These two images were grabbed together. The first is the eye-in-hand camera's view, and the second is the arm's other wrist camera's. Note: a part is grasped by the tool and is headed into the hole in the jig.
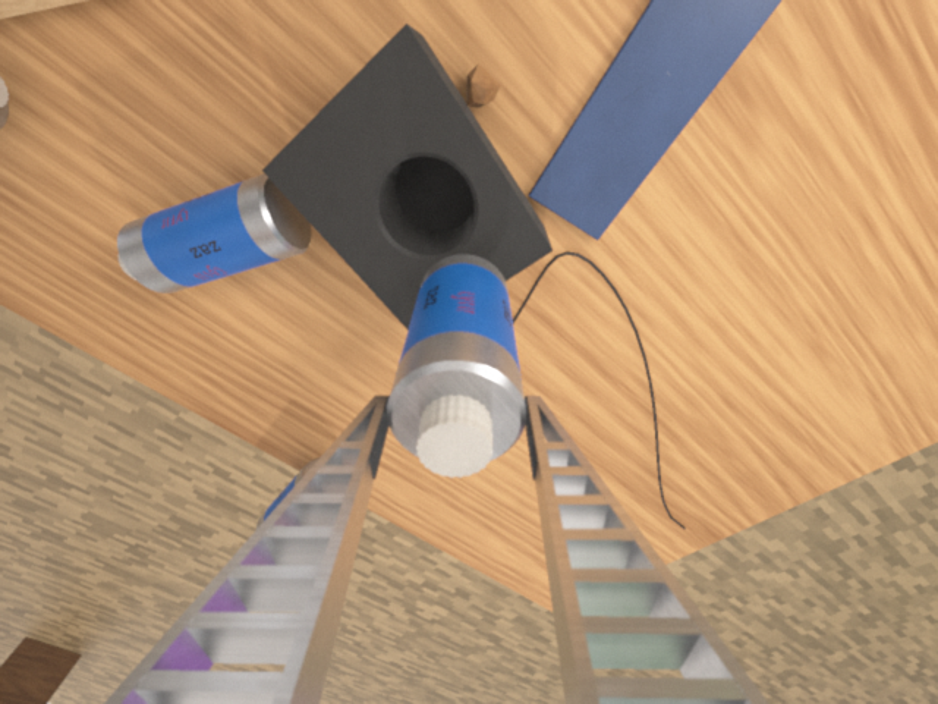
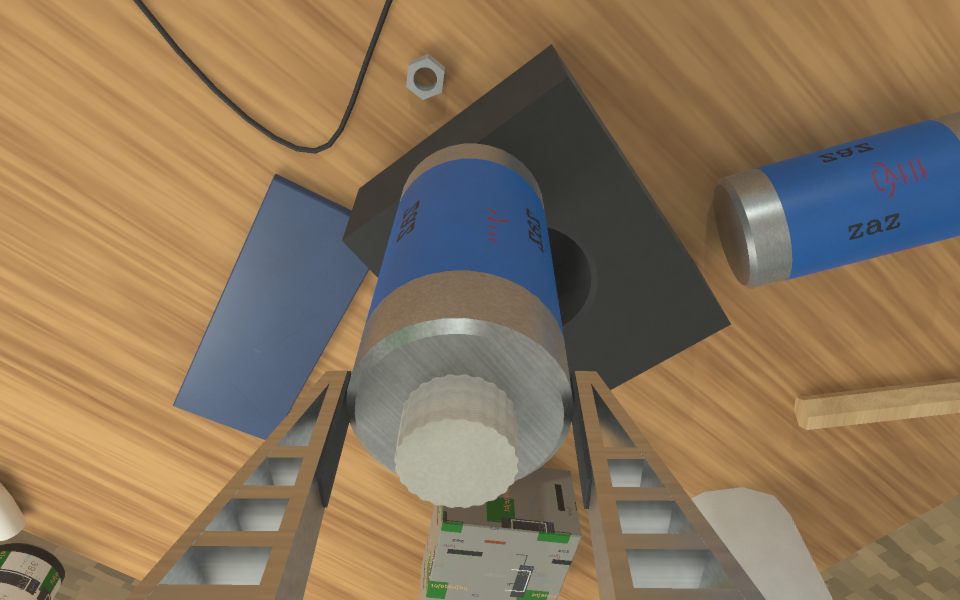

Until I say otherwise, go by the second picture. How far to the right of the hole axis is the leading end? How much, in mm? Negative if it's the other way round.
-15.4

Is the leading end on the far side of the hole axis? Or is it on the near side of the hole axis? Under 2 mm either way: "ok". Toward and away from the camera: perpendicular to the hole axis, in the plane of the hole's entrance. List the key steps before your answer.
The second picture: leading end at [472, 210], hole at [526, 287]
The first picture: leading end at [464, 295], hole at [426, 210]
Let g be the gap along the axis, d the offset away from the second picture's camera, and s the offset to the right in the second picture
s ≈ -15.4 mm
In the second picture it looks -26.0 mm out along the axis: 0.53 g + 0.85 d + 0.05 s = -26.0
In the first picture it looks 25.0 mm out along the axis: 0.28 g - 0.75 d + 0.6 s = 25.0
Solving: g = 16.0 mm, d = -39.7 mm
Answer: Near side

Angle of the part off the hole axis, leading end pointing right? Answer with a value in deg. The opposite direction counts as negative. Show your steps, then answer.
Leading end at [472, 210]
50 mm back along its center line: [466, 296]
If it were straight, that would be at [474, 296]
The difference has a component of 7.5 px left
At about 4.05 px/mm, that's 7.5 / 4.05 = 1.9 mm
Its back end leans asin(1.9 / 50) = 2° that way, so its leading end points right
Answer: 2

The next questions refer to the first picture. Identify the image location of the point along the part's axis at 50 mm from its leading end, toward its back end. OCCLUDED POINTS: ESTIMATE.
[460, 347]

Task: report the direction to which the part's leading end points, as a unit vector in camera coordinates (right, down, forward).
[0.02, -0.54, 0.84]

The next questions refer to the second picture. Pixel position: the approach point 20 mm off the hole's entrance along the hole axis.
[530, 318]

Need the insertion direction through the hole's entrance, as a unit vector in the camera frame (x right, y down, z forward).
[-0.02, -0.54, 0.84]

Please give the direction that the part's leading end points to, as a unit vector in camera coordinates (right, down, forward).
[0.02, -0.54, 0.84]

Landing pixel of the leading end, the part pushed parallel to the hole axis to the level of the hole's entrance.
[471, 189]

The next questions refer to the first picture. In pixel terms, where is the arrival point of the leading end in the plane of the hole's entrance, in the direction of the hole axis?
[465, 282]
